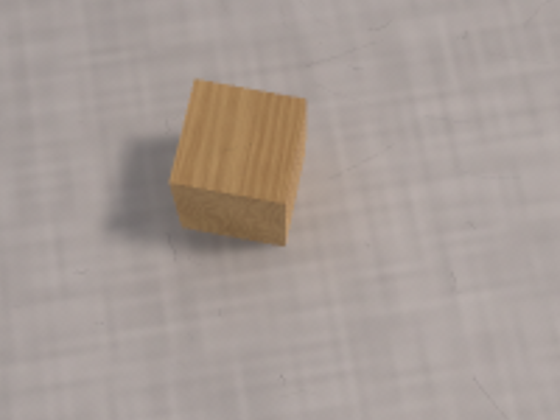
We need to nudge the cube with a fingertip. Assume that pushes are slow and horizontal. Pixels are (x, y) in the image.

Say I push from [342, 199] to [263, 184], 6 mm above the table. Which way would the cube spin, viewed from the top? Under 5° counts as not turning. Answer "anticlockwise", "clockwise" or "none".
none

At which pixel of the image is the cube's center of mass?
[241, 166]

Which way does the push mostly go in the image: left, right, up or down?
left
